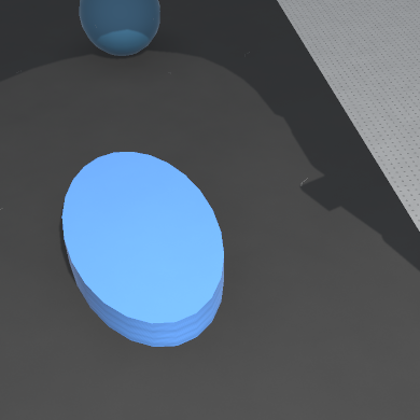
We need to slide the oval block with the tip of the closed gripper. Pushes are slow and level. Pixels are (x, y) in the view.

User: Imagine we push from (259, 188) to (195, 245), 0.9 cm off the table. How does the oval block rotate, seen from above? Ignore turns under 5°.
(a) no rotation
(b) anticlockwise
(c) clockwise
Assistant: c
